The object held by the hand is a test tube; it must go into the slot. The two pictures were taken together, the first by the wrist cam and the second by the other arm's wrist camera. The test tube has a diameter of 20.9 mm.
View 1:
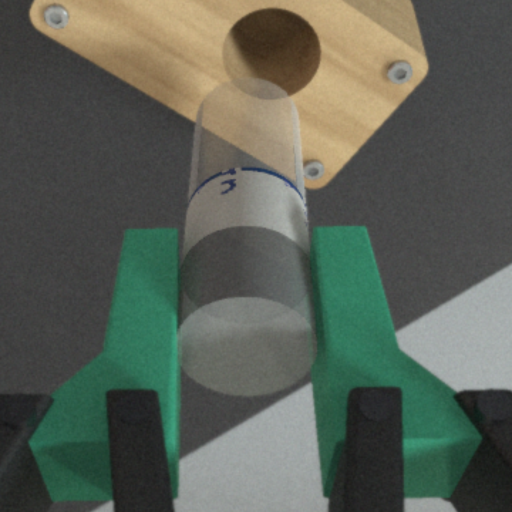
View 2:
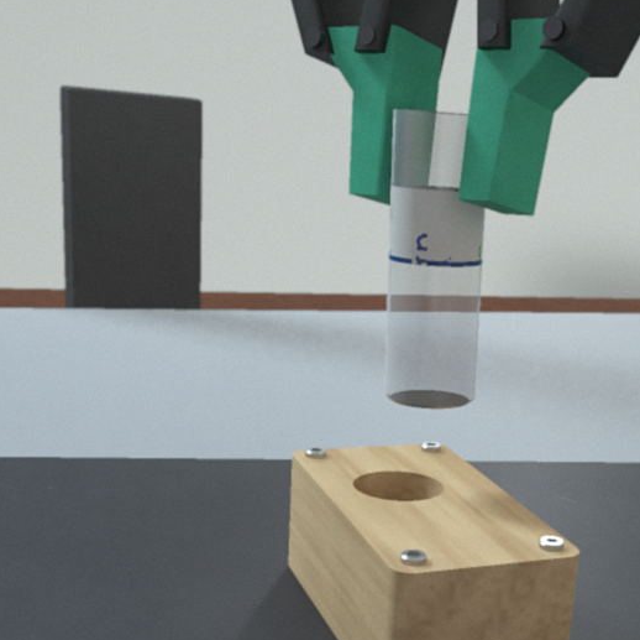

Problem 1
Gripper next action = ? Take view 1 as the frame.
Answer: Move the test tube 4 mm right and 4 mm towards the camera. Then slide it straight in.
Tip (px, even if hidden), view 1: (247, 122)
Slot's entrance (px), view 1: (271, 55)
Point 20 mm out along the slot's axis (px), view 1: (269, 101)
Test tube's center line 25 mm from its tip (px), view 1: (246, 194)
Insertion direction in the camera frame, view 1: [0.08, -0.67, 0.74]
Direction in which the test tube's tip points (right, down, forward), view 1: [0.04, -0.67, 0.74]
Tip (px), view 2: (429, 399)
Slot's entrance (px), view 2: (398, 485)
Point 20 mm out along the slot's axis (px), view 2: (404, 404)
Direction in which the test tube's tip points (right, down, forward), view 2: [-0.07, 0.96, 0.27]
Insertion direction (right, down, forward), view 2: [-0.10, 0.95, 0.29]
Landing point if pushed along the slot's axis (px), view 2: (423, 486)
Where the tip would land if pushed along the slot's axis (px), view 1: (250, 71)
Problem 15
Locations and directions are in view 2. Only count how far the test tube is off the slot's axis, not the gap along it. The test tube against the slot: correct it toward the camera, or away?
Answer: toward the camera
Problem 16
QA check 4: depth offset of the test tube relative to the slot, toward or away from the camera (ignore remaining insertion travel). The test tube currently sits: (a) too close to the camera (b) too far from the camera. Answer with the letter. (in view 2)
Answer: b
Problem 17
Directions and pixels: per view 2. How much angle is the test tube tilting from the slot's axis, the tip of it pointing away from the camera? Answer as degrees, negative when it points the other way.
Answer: -1.0
